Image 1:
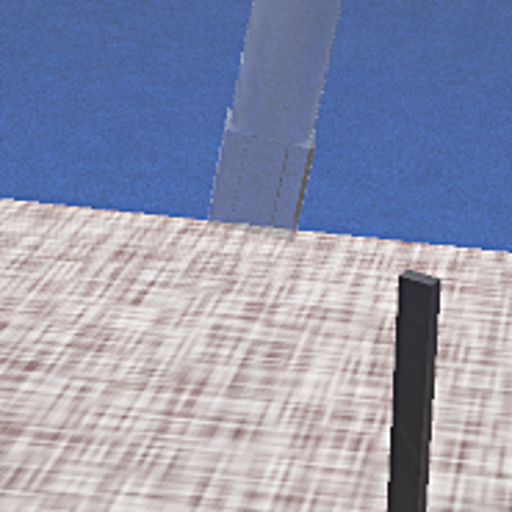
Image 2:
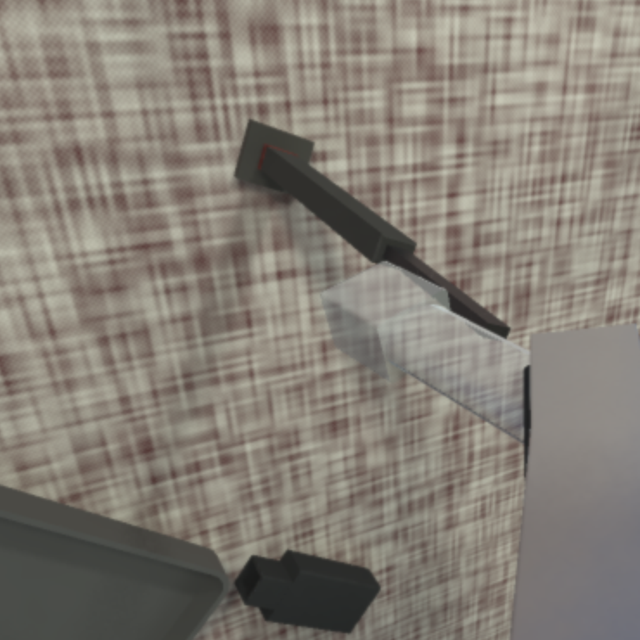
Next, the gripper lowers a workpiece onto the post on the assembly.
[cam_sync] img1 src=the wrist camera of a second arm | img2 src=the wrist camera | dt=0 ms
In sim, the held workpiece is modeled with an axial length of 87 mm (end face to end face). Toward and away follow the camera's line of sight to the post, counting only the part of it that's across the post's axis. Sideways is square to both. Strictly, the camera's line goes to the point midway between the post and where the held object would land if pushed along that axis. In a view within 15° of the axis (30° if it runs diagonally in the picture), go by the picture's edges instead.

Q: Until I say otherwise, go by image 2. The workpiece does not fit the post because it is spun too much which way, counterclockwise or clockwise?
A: counterclockwise

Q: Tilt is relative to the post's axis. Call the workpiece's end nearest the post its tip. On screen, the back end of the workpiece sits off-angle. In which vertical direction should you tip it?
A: Down

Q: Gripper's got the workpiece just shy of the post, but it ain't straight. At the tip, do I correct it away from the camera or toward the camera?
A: Away

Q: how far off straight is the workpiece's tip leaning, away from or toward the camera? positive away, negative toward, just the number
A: -6°

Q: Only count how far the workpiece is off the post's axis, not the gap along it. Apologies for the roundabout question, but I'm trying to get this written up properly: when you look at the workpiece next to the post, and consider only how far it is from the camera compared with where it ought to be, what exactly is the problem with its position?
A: It's too close to the camera

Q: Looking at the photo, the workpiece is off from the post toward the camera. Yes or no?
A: Yes

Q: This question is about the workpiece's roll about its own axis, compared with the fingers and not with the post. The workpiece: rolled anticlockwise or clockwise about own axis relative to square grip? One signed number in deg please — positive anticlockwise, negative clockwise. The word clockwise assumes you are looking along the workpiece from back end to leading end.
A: -3
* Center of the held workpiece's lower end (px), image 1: [251, 220]
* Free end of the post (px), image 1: [420, 277]
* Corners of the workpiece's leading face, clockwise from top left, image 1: [210, 199], [294, 216], [293, 242], [206, 224]
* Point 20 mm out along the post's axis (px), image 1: [426, 160]
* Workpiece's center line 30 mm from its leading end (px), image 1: [287, 51]
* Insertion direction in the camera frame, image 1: [-0.09, 0.88, 0.47]
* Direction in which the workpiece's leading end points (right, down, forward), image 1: [-0.28, 0.86, 0.44]
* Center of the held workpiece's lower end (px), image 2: [360, 304]
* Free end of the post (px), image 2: [497, 332]
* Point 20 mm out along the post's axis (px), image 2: [552, 376]
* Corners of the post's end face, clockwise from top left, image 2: [488, 323], [511, 328], [505, 342], [482, 337]
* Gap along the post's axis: 1.4 mm
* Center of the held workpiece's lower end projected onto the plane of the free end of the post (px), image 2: [357, 301]
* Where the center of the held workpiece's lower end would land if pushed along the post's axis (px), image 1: [251, 228]
